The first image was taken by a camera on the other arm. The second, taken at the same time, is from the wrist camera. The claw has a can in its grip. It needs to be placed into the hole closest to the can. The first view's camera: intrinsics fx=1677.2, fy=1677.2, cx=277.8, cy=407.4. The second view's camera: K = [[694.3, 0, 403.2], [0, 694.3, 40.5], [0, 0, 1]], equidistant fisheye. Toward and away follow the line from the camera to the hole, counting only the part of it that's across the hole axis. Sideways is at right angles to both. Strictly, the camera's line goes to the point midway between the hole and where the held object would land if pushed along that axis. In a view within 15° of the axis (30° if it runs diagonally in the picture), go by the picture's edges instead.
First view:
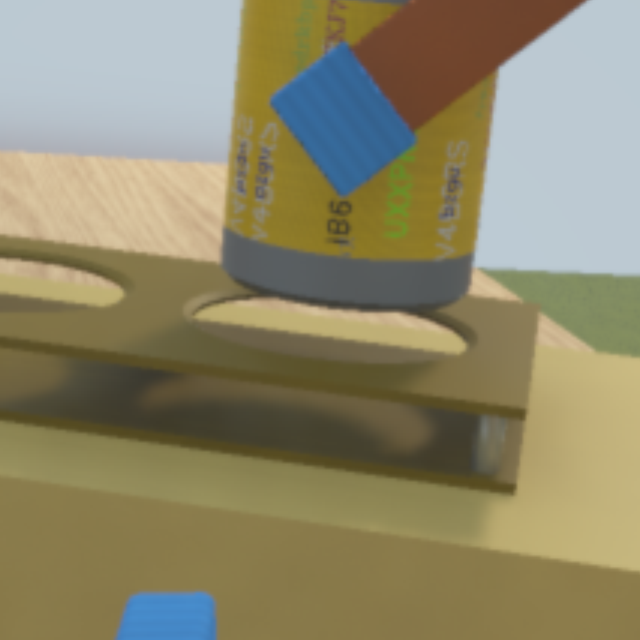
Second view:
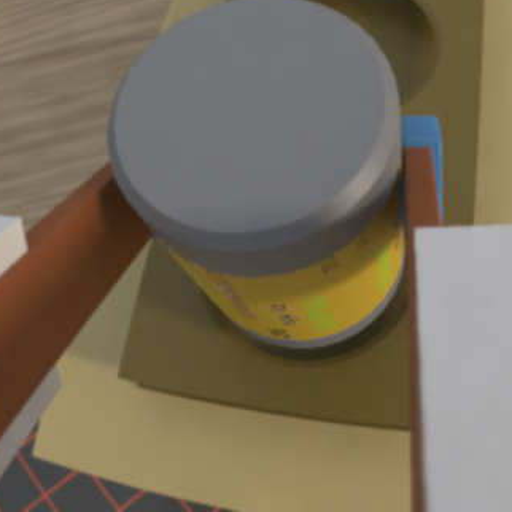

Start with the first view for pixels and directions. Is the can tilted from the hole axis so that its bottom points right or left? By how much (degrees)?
0°
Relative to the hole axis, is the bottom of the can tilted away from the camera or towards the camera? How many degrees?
0°
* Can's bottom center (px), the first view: (344, 284)
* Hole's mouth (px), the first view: (330, 322)
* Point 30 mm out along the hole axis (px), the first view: (347, 160)
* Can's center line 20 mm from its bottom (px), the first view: (355, 176)
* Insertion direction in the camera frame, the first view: [-0.09, 0.95, 0.29]
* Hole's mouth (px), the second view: (306, 257)
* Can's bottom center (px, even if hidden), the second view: (304, 253)
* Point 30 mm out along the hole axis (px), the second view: (286, 206)
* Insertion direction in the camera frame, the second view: [0.01, 0.61, 0.79]
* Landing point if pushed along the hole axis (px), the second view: (308, 263)
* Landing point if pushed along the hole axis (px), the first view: (340, 322)
